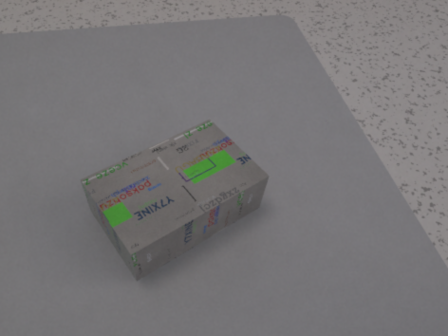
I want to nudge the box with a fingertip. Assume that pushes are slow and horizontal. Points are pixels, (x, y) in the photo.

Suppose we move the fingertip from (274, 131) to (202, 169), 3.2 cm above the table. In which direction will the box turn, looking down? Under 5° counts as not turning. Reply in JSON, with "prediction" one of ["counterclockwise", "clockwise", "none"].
{"prediction": "none"}
